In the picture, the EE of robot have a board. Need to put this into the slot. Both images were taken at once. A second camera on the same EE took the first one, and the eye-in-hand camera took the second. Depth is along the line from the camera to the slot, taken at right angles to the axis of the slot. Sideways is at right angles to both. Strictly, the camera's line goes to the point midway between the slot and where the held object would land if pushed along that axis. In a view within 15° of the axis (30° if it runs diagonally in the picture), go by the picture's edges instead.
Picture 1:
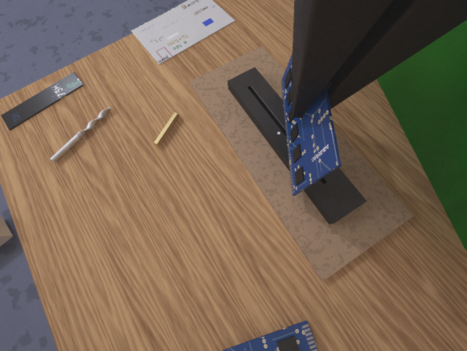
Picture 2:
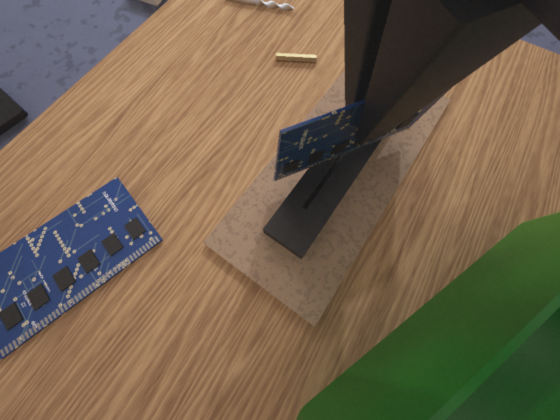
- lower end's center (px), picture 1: (287, 133)
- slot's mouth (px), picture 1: (283, 130)
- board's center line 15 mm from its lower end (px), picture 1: (294, 120)
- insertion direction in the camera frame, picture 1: [0.03, 0.32, 0.95]
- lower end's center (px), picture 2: (344, 152)
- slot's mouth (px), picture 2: (346, 149)
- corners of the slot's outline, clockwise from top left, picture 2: (378, 99), (382, 101), (307, 207), (303, 204)
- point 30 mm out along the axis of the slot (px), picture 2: (363, 114)
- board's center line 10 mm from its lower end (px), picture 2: (349, 144)
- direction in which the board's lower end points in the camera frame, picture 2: [-0.07, 0.22, 0.97]
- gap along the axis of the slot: 0.5 mm
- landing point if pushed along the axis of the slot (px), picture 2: (343, 153)
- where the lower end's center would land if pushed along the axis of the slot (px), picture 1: (286, 133)

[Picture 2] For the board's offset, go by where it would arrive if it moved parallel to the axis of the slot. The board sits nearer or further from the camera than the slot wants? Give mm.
Nearer, 3.2 mm.

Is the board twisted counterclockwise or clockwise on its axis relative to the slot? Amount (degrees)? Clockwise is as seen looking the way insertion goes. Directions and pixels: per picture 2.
clockwise, 31°

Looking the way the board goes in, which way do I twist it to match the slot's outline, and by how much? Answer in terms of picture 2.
Counterclockwise, 31°

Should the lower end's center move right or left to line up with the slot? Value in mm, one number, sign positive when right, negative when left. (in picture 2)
0.2

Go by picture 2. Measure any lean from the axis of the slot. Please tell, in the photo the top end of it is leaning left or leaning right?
right

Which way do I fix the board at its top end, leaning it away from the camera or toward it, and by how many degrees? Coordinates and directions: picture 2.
Away from the camera, 4°

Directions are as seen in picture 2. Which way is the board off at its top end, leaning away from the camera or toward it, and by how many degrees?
Toward the camera, 4°

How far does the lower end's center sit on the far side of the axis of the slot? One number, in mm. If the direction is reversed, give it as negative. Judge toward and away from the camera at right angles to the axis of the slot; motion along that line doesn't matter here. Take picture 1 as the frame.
-1.6
